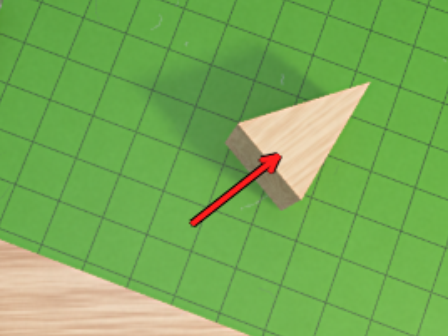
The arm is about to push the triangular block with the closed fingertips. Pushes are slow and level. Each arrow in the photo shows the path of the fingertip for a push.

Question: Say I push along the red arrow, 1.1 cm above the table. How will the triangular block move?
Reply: It slides along with almost no turn.

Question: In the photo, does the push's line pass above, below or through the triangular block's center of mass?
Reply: Through it

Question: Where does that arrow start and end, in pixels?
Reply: From [193, 223] to [277, 157]
